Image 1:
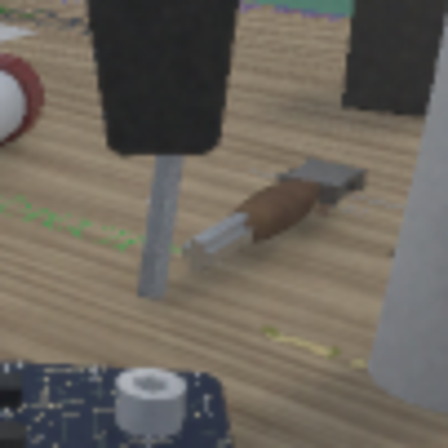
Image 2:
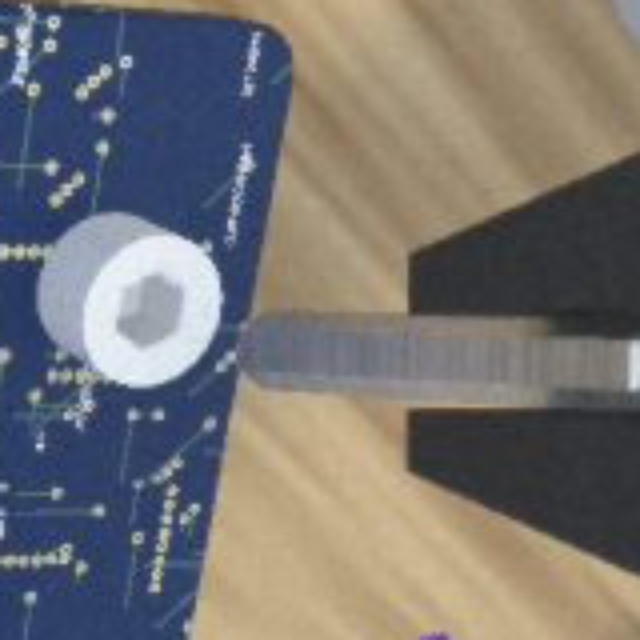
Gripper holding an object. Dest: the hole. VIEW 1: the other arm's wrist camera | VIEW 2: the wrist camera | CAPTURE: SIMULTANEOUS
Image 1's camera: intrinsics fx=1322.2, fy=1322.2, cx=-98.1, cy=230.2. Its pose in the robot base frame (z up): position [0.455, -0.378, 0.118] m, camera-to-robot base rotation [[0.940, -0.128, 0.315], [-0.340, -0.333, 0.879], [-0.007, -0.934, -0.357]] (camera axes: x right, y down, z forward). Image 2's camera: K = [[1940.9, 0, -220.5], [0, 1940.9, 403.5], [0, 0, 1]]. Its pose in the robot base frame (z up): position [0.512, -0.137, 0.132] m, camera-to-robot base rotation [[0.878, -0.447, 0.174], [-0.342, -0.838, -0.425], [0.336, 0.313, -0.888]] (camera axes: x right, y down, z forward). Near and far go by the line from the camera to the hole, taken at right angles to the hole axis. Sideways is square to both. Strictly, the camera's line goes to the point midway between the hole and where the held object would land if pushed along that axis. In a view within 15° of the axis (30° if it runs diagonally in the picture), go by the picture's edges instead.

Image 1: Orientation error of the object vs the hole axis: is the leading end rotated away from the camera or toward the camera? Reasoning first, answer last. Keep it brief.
If it were straight, the object would be seen about 67° from end-on
It's seen about 82° from end-on
Its back end leans 82 - 67 = 15° away from the camera, so its leading end points toward the camera
Answer: Toward

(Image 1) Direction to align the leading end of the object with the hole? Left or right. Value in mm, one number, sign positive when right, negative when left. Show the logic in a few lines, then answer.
Leading end at (150, 297), hole at (151, 383)
Gap along the axis ≈ 15.4 mm
Pushed straight in, it lands at (144, 378)
Its miss has a component of 6.8 px left
Scale that way ≈ 5.91 px/mm
Offset = 6.8 / 5.91 = 1.2 mm
Answer: +1.2

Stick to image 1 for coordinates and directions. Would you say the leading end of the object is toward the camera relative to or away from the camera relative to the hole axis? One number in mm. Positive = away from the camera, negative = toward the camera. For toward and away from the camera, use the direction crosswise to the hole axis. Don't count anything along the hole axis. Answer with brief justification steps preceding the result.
Image 1: leading end at (150, 297), hole at (151, 383)
Image 2: leading end at (261, 350), hole at (152, 311)
Let g be the gap along the axis, d the offset away from image 1's camera, and s the offset to the right in image 1
s ≈ -1.2 mm
In image 1 it looks 14.4 mm out along the axis: 0.89 g + 0.46 d = 14.4
In image 2 it looks -1.1 mm across the axis (down is positive): -0.94 d - 0.34 s = -1.1
Solving: g = 15.4 mm, d = 1.6 mm
Answer: +1.6

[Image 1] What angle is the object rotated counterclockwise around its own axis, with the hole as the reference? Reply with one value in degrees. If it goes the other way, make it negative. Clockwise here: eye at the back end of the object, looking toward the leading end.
-1
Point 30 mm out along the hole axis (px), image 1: (162, 219)
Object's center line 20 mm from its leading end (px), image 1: (166, 179)
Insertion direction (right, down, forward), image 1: [0.01, 0.93, 0.36]
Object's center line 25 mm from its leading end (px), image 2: (564, 361)
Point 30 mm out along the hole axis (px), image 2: (408, 448)
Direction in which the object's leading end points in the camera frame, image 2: [-0.43, -0.05, 0.90]
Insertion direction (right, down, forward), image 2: [-0.34, -0.31, 0.89]
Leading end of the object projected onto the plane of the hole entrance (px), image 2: (144, 289)

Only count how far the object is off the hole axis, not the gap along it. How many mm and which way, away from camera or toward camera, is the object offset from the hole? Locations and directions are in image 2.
1.6 mm toward the camera.

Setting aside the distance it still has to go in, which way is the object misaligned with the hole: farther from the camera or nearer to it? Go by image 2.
Nearer
